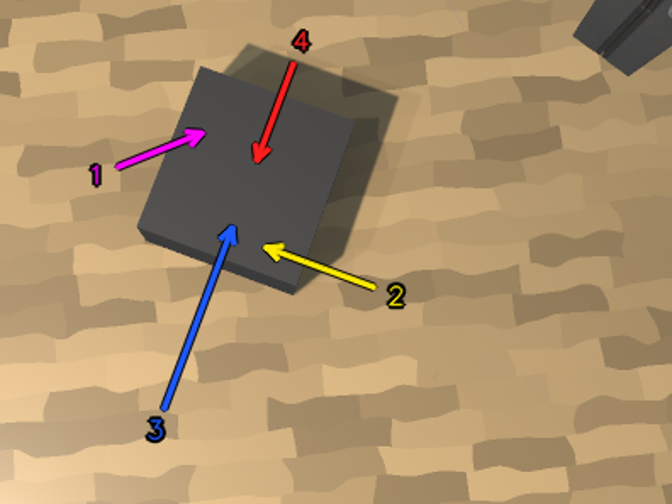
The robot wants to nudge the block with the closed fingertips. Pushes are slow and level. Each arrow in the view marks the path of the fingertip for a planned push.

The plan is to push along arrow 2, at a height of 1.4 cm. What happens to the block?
It slides, and turns clockwise by about 25° (seen from above).
